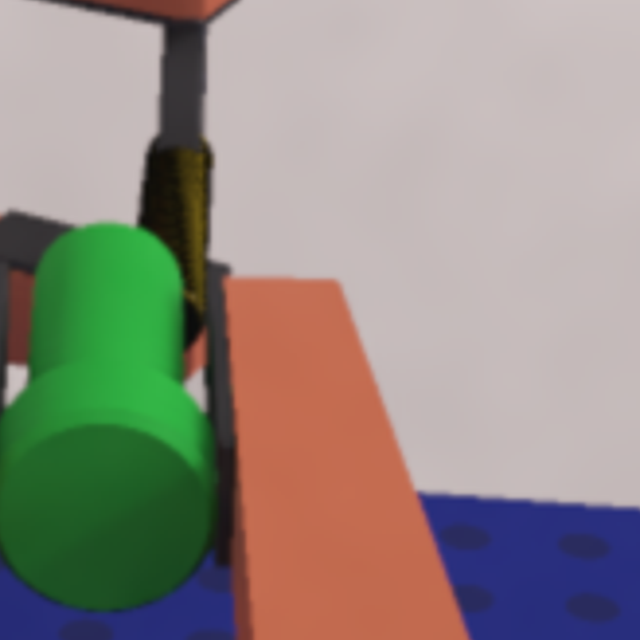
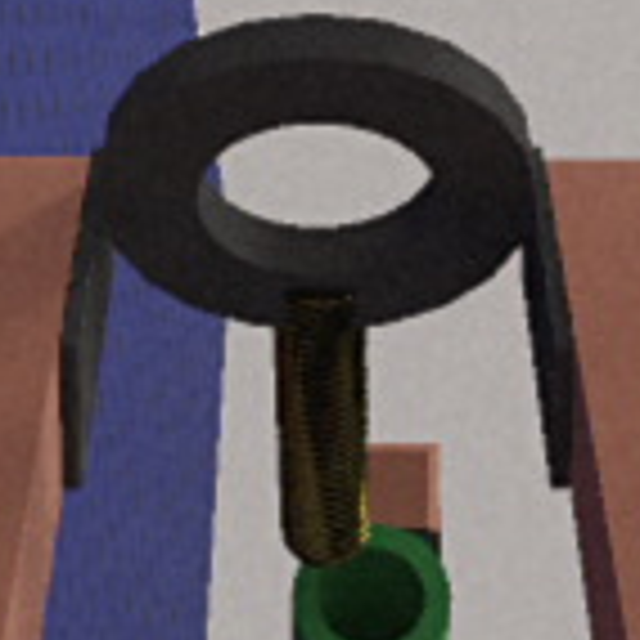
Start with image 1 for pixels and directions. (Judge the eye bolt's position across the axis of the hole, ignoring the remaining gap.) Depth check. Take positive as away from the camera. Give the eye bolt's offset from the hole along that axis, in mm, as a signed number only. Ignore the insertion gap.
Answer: +2.7
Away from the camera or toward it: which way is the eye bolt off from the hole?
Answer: away
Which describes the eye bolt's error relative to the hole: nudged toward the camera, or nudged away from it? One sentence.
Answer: It's nudged away from the camera.
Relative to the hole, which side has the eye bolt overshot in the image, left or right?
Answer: Right
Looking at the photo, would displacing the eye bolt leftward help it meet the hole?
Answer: Yes
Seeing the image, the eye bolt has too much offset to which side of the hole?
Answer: The right
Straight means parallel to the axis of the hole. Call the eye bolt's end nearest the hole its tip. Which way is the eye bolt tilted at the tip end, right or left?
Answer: Left
